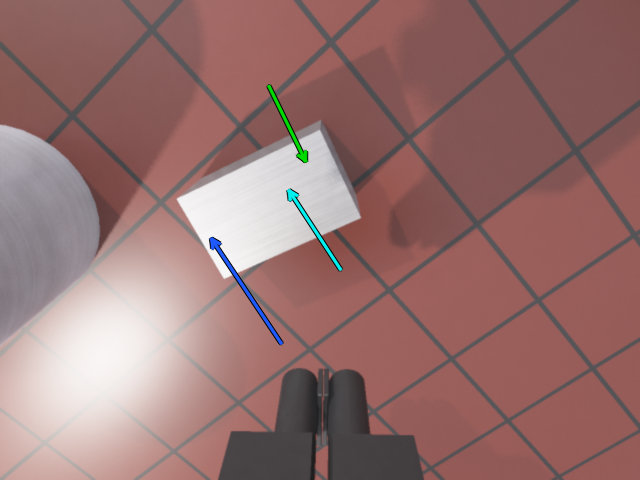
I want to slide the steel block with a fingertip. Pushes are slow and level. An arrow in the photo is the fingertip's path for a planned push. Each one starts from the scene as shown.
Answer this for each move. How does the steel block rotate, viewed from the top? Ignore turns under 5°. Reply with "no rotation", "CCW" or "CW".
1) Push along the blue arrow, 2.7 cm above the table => CW
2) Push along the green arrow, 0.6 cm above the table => CW
